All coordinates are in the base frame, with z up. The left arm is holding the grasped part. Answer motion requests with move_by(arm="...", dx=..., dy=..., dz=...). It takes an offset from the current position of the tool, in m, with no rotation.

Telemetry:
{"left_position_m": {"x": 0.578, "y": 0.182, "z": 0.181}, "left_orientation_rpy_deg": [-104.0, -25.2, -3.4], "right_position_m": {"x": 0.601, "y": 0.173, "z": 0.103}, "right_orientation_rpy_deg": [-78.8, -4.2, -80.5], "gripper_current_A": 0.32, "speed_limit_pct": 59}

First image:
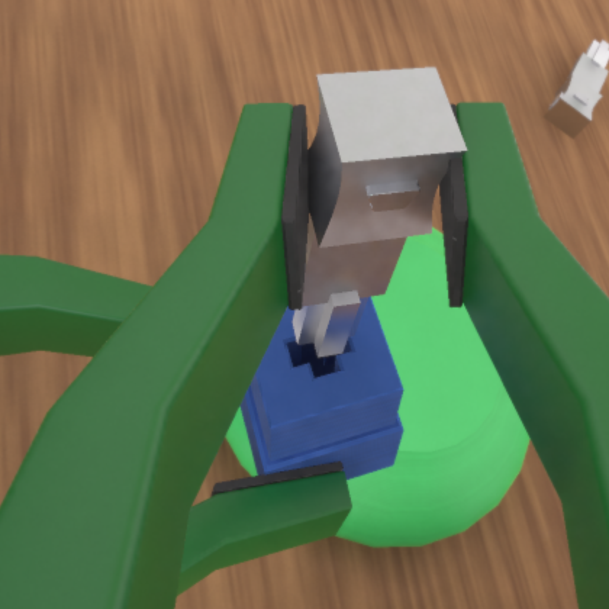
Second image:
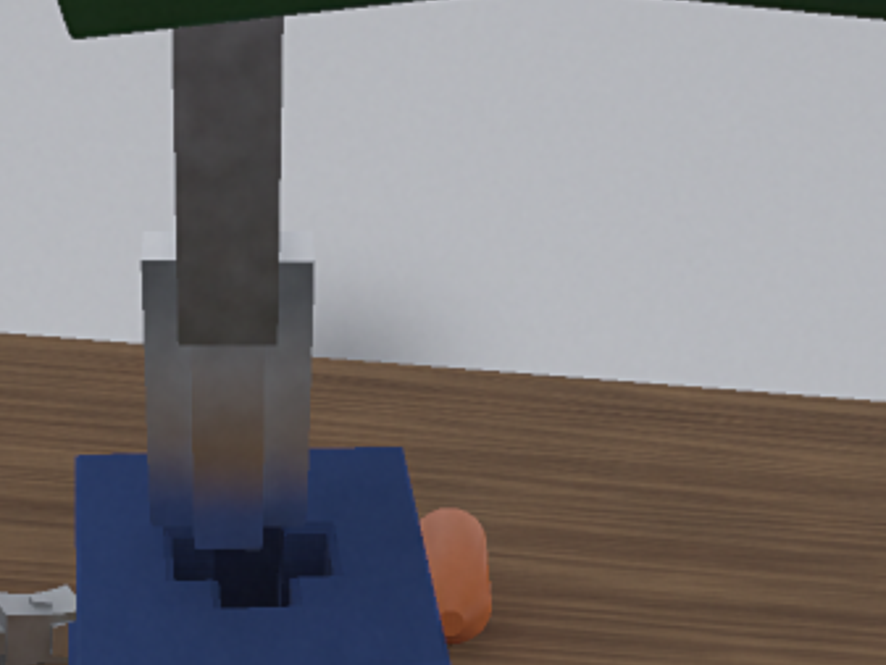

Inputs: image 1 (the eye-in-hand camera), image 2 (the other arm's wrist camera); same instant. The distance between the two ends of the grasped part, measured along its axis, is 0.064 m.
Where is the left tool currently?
{"x": 0.578, "y": 0.182, "z": 0.181}
